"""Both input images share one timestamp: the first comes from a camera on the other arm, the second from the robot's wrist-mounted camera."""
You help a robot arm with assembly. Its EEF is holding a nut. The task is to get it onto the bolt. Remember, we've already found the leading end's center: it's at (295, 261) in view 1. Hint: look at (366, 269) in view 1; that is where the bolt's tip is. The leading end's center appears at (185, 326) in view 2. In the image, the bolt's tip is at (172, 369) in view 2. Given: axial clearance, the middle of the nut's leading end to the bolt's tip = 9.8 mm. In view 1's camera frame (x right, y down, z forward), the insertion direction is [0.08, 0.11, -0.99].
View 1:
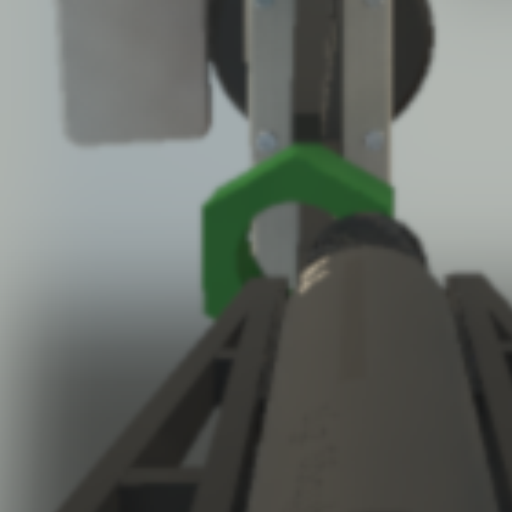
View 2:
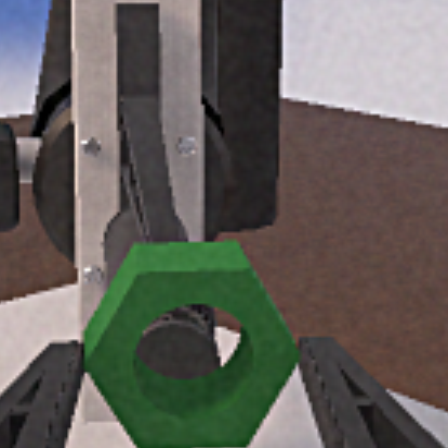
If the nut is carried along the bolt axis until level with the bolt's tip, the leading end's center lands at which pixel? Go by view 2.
(180, 309)
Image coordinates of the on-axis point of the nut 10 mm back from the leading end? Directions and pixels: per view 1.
(304, 243)
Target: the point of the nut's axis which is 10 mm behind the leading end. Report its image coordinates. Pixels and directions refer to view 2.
(191, 352)
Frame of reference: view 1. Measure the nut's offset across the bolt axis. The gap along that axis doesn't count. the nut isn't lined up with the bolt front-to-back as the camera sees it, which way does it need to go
forward, toward the camera
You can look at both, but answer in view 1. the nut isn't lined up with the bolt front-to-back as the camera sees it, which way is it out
back, away from the camera
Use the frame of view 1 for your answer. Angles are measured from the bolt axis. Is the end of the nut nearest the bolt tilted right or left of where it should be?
left
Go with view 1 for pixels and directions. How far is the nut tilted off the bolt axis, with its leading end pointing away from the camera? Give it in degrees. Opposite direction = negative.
0
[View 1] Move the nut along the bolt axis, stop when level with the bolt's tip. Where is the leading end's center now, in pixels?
(292, 281)
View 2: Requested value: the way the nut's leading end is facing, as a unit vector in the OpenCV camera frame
[-0.16, -0.23, 0.96]
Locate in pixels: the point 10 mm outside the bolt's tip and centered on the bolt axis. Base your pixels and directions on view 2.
(176, 391)
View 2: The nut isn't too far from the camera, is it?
No, it isn't.
